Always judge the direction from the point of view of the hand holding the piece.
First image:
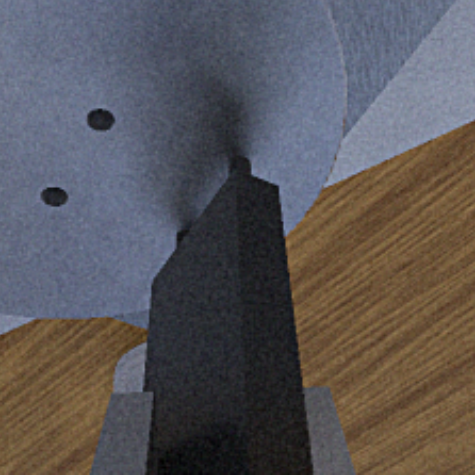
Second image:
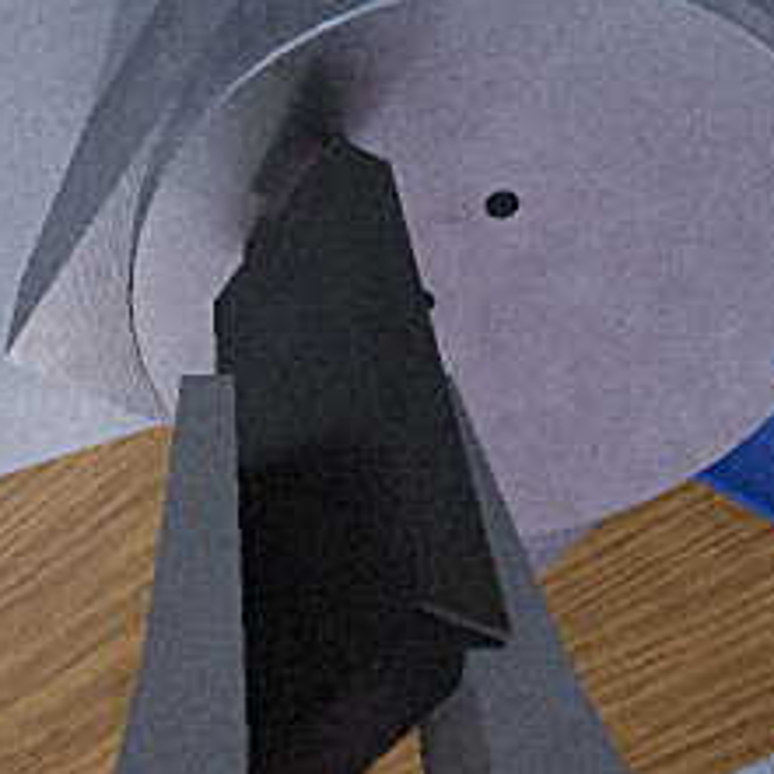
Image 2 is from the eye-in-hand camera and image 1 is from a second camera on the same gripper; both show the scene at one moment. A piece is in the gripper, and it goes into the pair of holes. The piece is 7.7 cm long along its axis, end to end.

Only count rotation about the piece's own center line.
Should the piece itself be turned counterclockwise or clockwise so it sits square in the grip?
Counterclockwise
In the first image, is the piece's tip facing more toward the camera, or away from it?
Away
